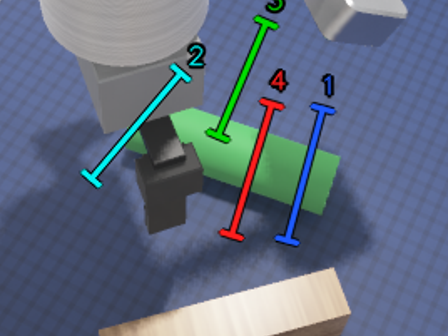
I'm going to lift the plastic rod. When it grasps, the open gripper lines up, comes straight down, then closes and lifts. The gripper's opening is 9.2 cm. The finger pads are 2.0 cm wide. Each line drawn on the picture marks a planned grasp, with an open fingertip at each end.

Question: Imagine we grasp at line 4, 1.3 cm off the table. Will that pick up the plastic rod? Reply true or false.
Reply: true
